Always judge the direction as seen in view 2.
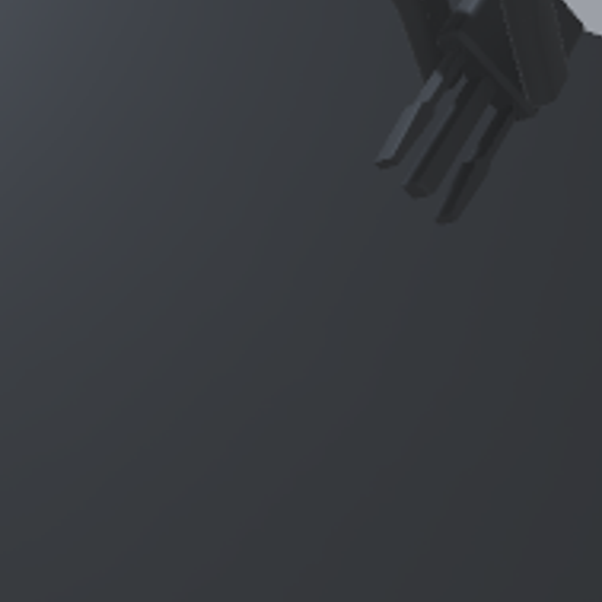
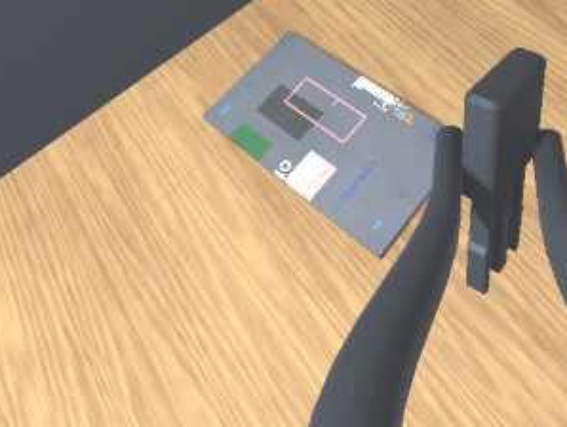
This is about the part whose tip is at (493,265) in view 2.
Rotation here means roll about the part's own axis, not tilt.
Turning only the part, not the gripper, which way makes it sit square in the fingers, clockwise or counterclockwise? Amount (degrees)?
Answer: counterclockwise, 31 deg

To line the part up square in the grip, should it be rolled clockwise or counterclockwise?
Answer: counterclockwise
